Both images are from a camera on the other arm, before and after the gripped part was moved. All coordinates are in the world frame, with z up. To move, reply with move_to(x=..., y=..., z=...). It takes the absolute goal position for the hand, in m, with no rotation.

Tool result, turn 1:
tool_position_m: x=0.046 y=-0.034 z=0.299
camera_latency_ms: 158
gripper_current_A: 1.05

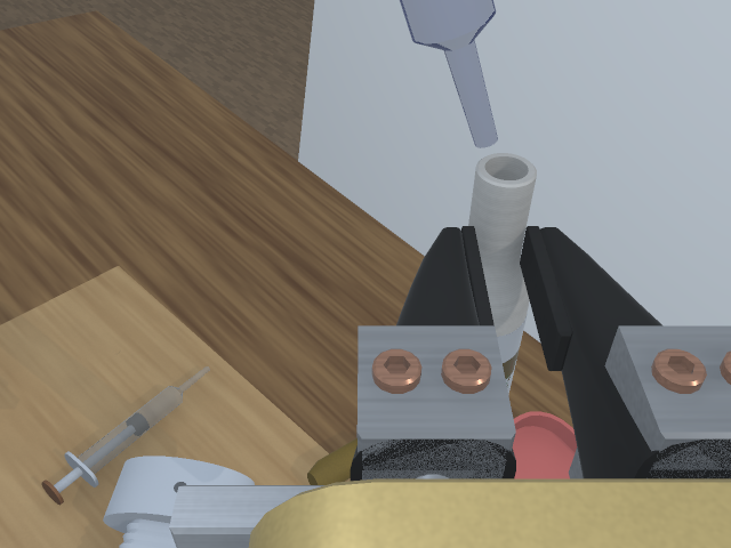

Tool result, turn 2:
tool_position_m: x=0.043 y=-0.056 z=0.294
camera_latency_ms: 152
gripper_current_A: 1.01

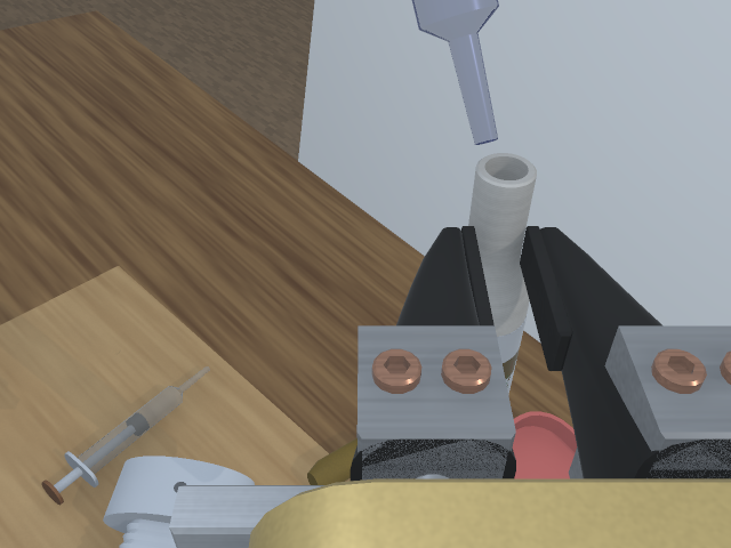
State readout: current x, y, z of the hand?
x=0.043 y=-0.056 z=0.294
